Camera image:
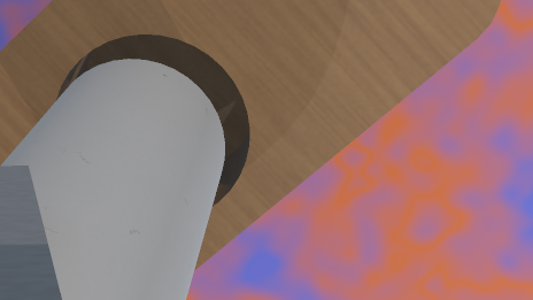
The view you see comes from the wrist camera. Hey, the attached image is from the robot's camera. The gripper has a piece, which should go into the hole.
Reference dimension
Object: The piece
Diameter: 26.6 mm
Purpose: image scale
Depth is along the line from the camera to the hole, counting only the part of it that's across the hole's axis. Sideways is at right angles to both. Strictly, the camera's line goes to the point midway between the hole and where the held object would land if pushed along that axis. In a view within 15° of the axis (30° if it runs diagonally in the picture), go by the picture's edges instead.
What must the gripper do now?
It's lined up and straight, so push it straight in.
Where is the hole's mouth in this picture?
(150, 131)
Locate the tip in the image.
(138, 140)
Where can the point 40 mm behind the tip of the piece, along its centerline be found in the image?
(72, 263)
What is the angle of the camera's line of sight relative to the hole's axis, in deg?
22°
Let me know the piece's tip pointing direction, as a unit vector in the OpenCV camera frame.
[0.14, -0.24, 0.96]
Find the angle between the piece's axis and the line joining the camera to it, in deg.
23°
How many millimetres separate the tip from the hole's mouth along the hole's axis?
2.6 mm
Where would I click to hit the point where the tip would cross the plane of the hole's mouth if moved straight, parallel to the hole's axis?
(141, 134)
